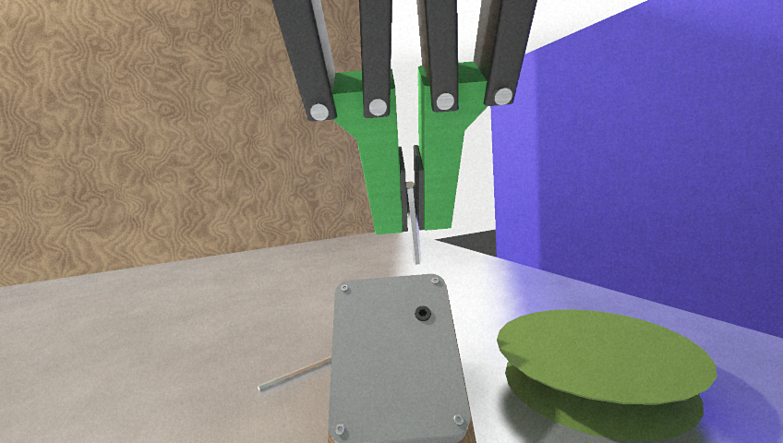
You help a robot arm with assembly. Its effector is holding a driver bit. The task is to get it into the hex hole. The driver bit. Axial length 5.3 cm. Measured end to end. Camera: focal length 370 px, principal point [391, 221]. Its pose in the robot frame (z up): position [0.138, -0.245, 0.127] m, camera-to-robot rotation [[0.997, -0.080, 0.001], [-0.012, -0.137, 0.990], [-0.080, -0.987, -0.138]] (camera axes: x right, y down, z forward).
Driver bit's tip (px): [417, 261]
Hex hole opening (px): [422, 312]
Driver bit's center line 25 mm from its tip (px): [414, 231]
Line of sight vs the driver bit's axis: 28°
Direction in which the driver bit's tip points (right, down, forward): [0.11, 0.56, 0.82]
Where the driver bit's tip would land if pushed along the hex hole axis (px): [417, 310]

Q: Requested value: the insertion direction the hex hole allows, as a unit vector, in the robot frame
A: [0.00, 0.64, -0.77]

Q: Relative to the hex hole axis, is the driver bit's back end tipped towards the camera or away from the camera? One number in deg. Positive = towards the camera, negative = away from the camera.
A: 8

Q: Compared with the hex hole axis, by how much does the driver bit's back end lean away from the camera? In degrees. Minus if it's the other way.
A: -8

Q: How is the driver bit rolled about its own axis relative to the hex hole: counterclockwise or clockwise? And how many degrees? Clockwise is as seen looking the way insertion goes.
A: Hard to tell from this view: somewhere between 24° clockwise and 13° counterclockwise. I'd look again from closer, or from another side.

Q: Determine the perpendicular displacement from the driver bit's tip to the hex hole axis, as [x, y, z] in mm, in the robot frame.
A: [2.6, -1.2, -1.0]

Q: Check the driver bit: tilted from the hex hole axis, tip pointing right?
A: Yes

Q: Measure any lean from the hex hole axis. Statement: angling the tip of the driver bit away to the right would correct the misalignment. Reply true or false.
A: false

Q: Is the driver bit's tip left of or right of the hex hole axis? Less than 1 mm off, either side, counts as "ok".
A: Left

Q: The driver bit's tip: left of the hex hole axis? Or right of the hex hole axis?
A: Left
